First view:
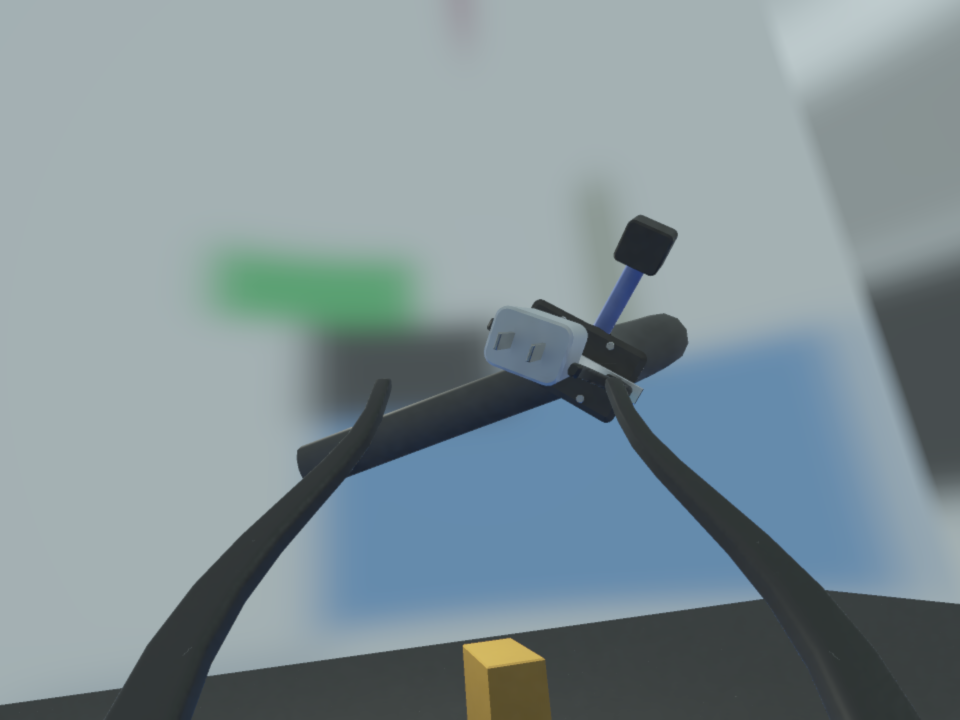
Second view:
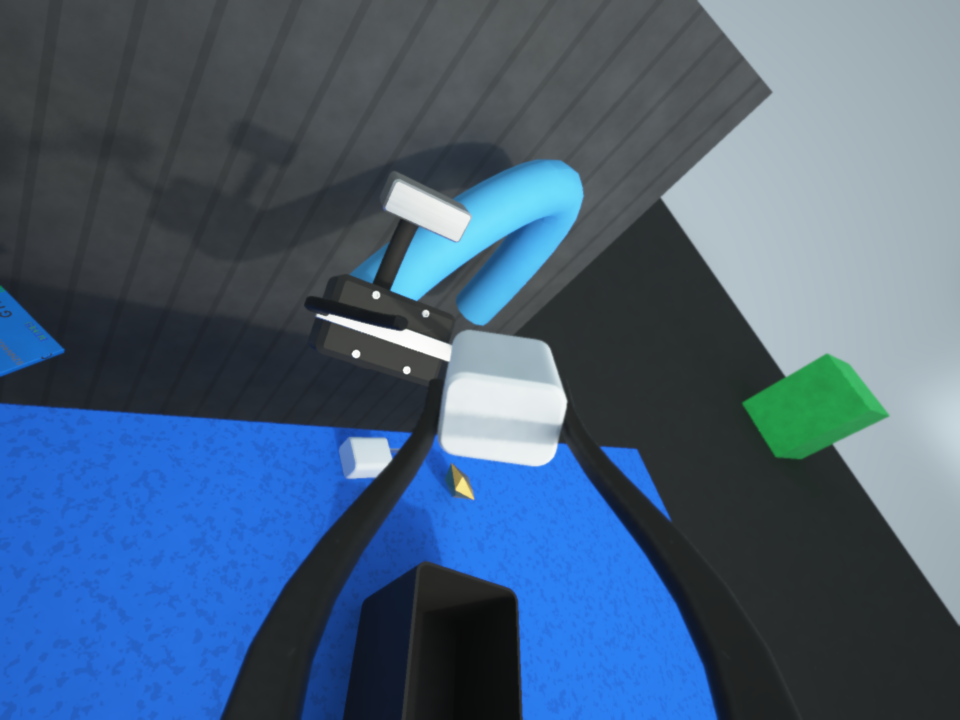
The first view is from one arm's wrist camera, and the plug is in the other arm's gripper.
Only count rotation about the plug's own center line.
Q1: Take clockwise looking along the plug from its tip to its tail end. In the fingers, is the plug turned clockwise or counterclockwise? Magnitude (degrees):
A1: counterclockwise, 9 degrees
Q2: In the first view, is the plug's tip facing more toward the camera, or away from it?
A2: toward
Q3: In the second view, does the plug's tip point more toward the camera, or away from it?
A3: away
